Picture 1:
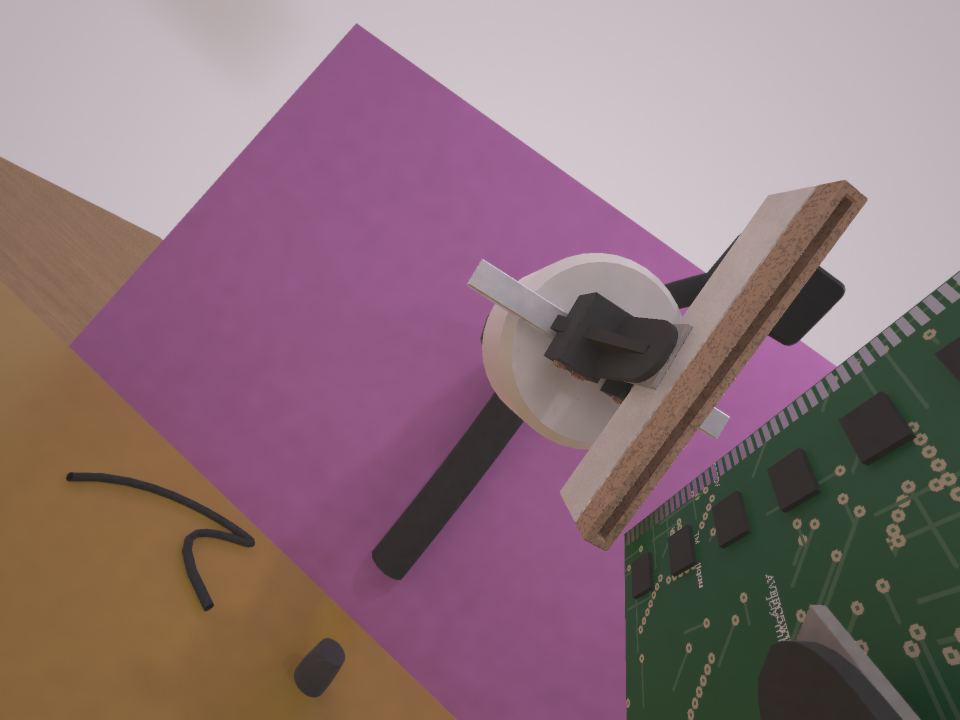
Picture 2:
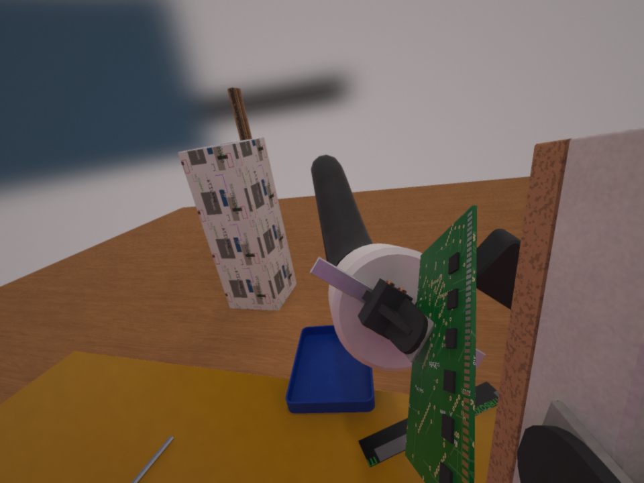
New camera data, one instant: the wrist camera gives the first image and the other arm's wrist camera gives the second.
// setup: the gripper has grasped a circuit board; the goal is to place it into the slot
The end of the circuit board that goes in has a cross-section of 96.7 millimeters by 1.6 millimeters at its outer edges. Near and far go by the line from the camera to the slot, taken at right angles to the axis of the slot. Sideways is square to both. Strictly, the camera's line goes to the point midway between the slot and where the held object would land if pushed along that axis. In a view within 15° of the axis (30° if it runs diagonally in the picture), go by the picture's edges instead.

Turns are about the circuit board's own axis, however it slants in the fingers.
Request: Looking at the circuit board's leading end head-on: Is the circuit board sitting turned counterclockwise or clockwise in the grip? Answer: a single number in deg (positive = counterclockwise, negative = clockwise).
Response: 17
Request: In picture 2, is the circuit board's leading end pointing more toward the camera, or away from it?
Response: toward
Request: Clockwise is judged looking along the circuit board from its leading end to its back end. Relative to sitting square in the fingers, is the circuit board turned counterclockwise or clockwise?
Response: counterclockwise
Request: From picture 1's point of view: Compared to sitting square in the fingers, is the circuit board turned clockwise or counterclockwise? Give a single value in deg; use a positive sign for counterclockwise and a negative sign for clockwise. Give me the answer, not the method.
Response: -17
